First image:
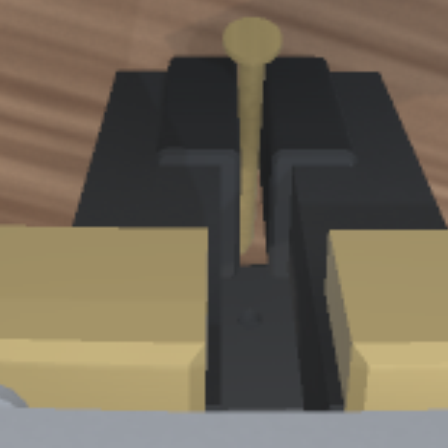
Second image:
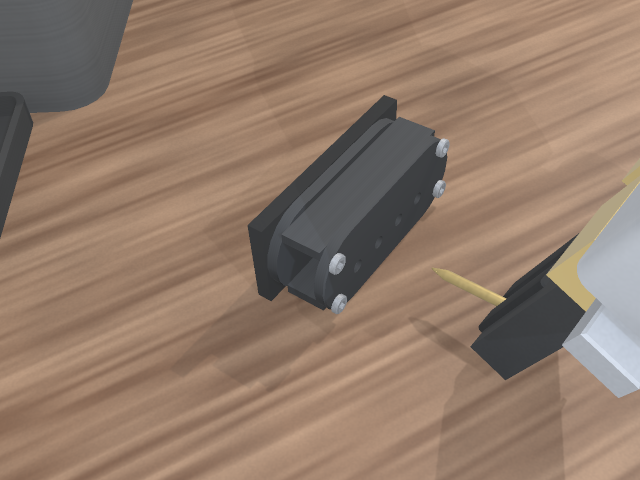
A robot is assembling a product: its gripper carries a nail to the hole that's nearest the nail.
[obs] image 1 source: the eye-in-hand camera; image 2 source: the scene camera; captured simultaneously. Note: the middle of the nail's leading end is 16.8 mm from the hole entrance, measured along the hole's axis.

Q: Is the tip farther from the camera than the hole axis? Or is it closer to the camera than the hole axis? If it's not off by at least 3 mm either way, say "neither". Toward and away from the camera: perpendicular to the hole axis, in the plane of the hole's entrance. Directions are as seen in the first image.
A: neither
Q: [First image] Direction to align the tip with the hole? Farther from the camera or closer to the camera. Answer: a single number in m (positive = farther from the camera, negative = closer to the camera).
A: -0.0011
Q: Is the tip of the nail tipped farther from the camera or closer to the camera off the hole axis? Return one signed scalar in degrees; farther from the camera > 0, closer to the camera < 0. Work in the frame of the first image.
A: 3
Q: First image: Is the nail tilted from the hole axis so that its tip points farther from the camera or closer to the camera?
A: farther
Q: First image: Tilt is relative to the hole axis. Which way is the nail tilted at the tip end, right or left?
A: Left
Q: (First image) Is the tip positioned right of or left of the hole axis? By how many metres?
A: left, 0.0005 m
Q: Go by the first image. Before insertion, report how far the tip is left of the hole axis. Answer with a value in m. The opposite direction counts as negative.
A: 0.0005
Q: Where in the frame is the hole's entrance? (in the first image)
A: [249, 319]
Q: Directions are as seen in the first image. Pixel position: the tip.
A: [242, 253]
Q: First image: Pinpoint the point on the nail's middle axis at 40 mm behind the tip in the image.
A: [251, 67]
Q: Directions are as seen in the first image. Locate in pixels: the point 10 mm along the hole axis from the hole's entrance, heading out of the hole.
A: [247, 285]
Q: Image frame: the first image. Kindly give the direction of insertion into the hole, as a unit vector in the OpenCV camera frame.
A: [0.06, 0.66, 0.75]
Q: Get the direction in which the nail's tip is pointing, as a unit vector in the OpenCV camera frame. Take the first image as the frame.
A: [0.00, 0.62, 0.79]
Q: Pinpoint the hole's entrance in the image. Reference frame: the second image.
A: [378, 242]
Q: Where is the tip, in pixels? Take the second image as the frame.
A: [431, 268]
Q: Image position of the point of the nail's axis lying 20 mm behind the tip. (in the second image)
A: [496, 300]
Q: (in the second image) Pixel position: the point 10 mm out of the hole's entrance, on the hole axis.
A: [409, 256]
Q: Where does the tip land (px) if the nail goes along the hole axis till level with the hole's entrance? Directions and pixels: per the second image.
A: [379, 243]
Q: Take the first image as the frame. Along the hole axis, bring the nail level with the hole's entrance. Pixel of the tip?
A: [246, 314]
